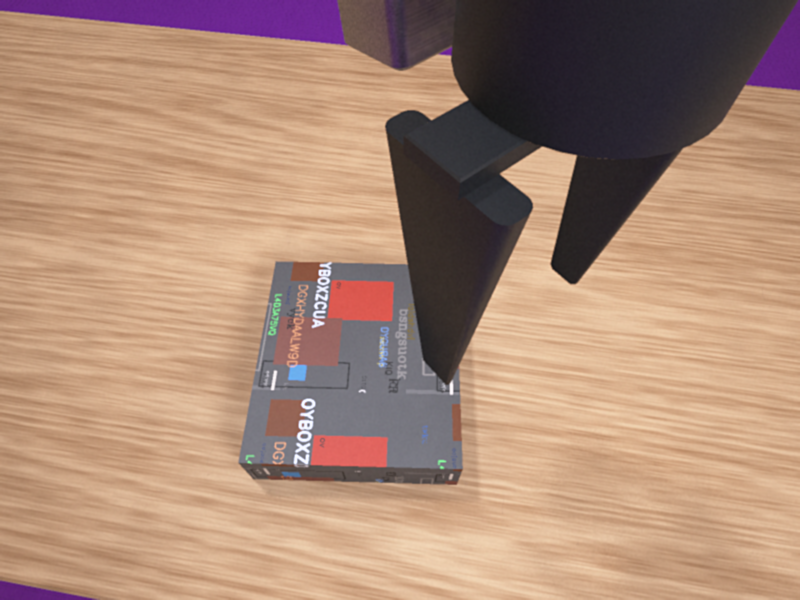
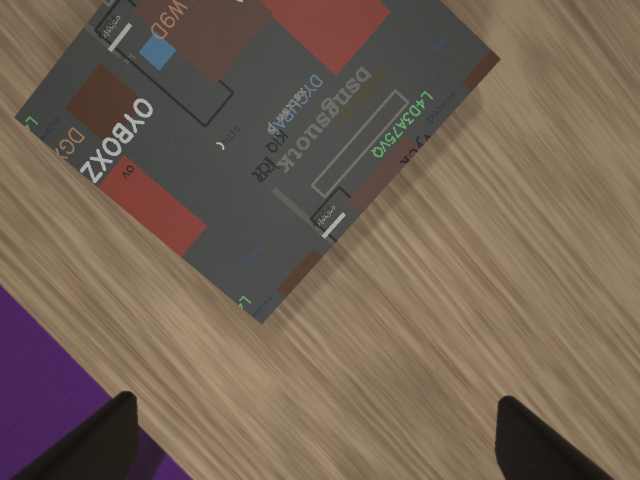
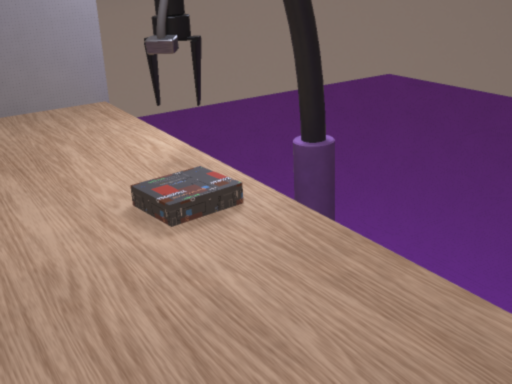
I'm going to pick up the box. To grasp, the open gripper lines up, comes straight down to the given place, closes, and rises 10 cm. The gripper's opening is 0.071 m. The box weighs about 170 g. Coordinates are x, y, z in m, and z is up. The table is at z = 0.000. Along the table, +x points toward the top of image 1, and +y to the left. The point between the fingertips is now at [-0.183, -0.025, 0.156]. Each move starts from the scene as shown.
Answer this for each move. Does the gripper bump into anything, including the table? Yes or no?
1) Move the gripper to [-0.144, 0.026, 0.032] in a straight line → Yes
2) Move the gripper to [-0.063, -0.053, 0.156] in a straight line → No
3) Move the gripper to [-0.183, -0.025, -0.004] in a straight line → Yes
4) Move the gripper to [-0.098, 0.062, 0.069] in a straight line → No
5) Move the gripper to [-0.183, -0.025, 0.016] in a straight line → Yes
